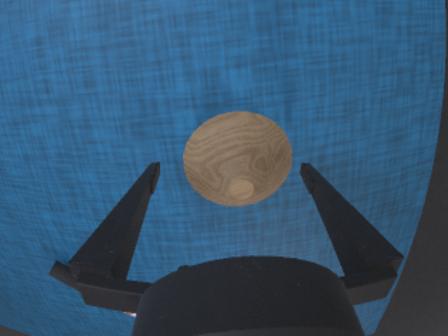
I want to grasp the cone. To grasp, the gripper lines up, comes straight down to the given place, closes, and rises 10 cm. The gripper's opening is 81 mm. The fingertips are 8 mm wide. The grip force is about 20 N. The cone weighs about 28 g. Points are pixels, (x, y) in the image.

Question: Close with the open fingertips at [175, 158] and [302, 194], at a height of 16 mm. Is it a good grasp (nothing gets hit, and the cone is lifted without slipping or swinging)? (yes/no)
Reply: no
